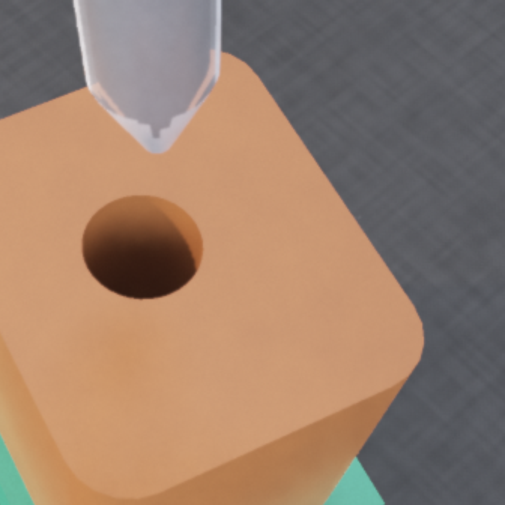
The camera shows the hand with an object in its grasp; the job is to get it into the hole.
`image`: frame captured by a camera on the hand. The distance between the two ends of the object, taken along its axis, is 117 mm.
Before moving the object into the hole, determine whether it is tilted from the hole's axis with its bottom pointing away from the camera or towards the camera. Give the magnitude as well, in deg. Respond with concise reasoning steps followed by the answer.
If it were straight, the object would be seen about 37° from end-on
It's seen about 37° from end-on
Its upper end leans 37 - 37 = 0°
So: 0°

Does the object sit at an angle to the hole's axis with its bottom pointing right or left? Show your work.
Bottom at (157, 140)
20 mm back along its center line: (151, 53)
If it were straight, that would be at (167, 52)
The difference has a component of 16.0 px left
At about 7.14 px/mm, that's 16.0 / 7.14 = 2.2 mm
Its upper end leans asin(2.2 / 20) = 6° that way, so its bottom points right
So: Right

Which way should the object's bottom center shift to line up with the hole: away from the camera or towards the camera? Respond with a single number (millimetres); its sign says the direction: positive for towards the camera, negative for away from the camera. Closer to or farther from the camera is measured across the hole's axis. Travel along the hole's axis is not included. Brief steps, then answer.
Bottom at (157, 140), hole at (142, 246)
Gap along the axis ≈ 31.9 mm
Pushed straight in, it lands at (145, 248)
Its miss has a component of 2.4 px towards the camera
Scale that way ≈ 4.67 px/mm
Offset = 2.4 / 4.67 = 0.5 mm
So: -0.5
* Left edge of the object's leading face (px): (142, 140)
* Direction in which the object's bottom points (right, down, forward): [0.11, 0.39, 0.91]
